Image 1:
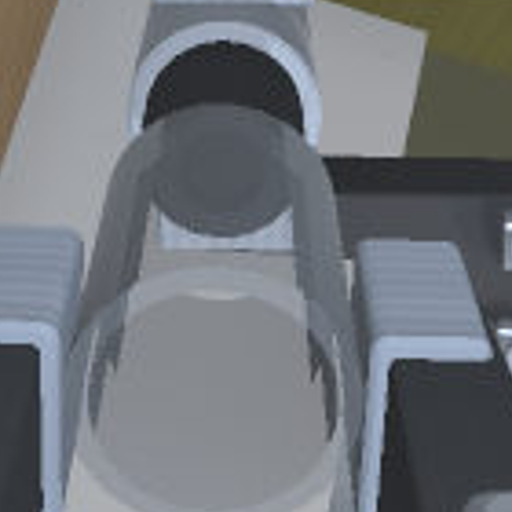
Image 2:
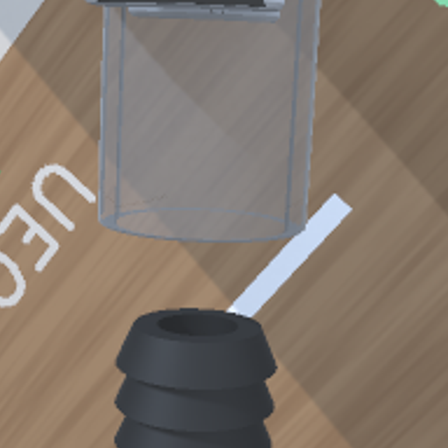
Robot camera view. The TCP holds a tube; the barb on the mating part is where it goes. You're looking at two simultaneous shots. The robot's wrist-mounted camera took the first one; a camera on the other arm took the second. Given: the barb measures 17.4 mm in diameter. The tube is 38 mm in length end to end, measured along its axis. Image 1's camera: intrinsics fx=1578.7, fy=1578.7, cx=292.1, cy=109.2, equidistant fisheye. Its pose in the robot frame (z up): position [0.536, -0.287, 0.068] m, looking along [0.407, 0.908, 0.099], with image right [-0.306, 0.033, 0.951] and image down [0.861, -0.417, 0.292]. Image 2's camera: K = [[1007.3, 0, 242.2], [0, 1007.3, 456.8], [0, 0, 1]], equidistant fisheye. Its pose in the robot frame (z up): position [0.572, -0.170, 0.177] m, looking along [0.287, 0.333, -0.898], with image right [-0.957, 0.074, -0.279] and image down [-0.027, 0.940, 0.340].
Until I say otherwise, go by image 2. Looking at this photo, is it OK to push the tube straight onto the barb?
Yes. It's lined up and straight, so push it straight on.
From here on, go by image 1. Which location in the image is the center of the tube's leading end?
(220, 212)
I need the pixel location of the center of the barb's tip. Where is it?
(221, 172)
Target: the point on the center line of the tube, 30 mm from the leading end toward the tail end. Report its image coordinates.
(214, 357)
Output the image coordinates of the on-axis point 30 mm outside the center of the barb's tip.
(216, 297)
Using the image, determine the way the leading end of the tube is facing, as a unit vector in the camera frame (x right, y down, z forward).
[-0.03, -0.30, 0.95]
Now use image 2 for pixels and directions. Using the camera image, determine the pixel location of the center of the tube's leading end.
(201, 223)
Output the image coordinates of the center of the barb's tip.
(197, 324)
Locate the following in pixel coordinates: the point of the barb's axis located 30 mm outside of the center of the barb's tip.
(210, 38)
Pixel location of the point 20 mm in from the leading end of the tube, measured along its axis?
(211, 29)
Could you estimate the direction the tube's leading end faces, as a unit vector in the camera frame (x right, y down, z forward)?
[-0.05, 0.92, 0.39]
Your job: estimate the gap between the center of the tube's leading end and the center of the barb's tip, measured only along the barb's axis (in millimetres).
11 mm
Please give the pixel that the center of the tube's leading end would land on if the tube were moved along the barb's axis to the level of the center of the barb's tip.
(197, 324)
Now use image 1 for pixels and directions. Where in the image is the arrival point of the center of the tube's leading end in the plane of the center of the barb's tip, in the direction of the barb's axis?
(221, 172)
